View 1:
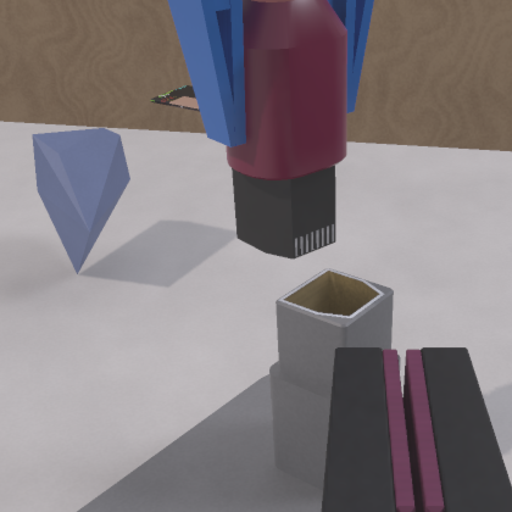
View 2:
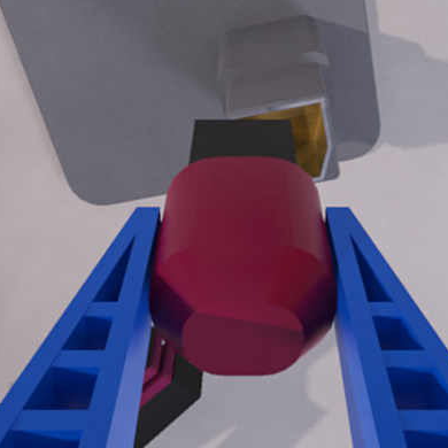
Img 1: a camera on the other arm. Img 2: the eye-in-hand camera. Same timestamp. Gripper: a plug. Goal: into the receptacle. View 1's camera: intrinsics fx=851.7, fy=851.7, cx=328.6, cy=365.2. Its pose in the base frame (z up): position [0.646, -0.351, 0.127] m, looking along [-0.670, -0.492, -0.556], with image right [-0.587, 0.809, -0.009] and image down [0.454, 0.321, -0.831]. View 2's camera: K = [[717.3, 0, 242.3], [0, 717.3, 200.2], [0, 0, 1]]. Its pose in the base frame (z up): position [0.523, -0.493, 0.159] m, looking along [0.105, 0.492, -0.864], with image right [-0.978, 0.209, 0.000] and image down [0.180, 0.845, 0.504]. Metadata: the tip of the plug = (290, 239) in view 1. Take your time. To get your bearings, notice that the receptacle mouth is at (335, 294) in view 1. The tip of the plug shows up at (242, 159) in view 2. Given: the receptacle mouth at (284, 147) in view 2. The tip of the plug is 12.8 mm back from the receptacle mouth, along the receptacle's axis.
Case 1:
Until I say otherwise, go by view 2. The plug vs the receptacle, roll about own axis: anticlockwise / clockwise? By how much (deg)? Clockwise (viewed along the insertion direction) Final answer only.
Clockwise, 12°

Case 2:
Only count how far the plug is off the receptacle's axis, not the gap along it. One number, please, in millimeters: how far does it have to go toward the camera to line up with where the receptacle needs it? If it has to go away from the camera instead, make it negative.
-4.7 mm

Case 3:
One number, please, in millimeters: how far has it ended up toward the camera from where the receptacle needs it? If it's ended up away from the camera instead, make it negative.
+4.7 mm

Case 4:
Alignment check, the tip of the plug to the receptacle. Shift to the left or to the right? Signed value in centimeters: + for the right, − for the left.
0.70

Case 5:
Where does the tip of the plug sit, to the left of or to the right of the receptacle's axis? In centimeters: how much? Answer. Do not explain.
Left, 0.70 cm
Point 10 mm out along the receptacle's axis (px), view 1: (334, 248)
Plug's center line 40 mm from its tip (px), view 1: (282, 12)
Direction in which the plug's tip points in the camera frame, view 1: [0.01, 0.83, 0.56]
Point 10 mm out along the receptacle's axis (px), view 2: (287, 174)
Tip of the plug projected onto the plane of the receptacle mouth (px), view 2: (242, 125)
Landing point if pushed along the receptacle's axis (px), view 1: (292, 299)

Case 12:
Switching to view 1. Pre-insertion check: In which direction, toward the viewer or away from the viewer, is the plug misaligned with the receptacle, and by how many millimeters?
Toward the viewer, 1.6 mm

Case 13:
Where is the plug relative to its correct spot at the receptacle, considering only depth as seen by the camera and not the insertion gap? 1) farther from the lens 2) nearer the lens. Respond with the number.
2

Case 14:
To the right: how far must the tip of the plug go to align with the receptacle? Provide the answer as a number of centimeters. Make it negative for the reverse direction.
0.83

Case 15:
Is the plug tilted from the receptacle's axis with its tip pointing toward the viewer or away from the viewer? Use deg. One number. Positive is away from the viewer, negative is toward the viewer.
0
